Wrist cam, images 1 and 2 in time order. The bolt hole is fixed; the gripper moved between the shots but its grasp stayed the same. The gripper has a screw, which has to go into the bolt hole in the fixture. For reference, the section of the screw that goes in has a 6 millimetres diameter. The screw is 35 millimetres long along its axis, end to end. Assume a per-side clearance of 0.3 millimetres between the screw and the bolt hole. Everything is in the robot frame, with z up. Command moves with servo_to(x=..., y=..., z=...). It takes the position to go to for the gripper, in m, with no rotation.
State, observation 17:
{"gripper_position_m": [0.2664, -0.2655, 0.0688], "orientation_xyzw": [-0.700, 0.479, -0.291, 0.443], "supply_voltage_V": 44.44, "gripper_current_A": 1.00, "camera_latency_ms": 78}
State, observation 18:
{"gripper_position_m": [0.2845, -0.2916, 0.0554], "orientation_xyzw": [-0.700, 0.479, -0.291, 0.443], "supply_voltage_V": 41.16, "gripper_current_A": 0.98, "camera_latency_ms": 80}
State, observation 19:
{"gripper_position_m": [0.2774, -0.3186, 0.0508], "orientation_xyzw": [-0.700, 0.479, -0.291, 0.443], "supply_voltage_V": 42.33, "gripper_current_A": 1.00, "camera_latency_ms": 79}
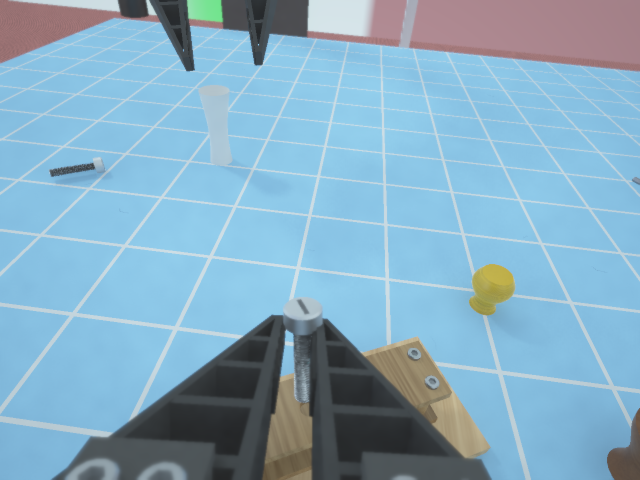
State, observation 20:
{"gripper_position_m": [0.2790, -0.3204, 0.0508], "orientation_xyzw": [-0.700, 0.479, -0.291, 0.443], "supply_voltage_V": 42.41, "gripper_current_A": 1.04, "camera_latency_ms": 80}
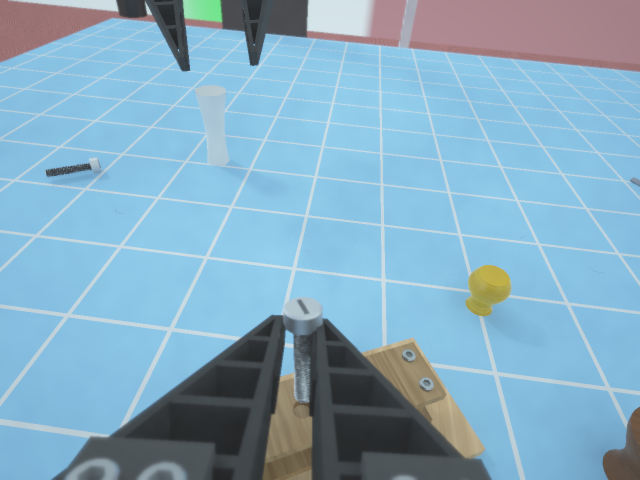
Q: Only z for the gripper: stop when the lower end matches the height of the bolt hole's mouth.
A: servo_to(x=0.2790, y=-0.3204, z=0.0388)
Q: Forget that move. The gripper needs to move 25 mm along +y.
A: servo_to(x=0.2790, y=-0.2954, z=0.0508)
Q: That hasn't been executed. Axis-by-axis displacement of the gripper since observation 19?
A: [0.0016, -0.0018, 0.0000]
